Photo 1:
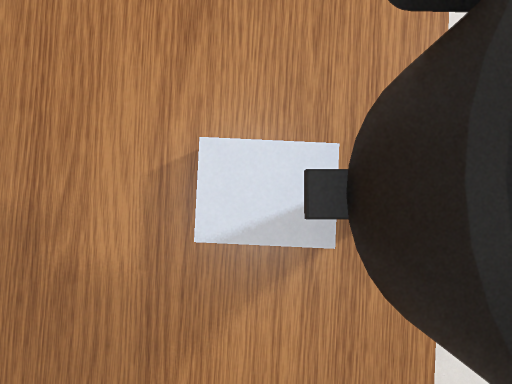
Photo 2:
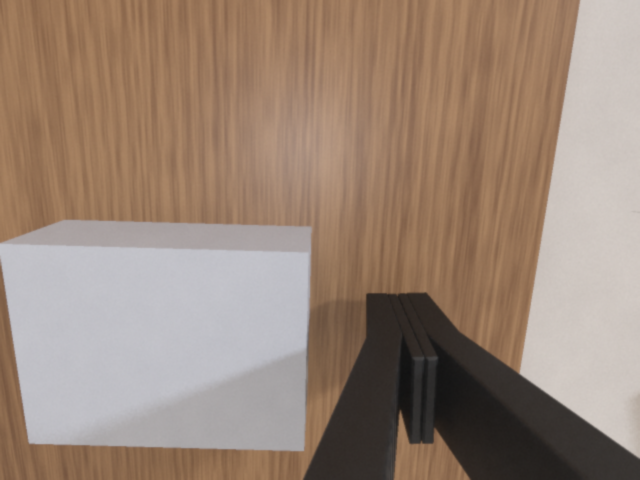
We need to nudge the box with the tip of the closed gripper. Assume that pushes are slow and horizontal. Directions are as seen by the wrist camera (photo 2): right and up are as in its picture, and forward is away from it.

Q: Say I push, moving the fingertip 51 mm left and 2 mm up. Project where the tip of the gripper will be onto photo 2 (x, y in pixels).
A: [213, 319]

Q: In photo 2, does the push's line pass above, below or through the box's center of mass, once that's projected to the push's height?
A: Through it

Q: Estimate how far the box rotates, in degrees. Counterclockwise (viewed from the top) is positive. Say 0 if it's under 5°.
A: 0
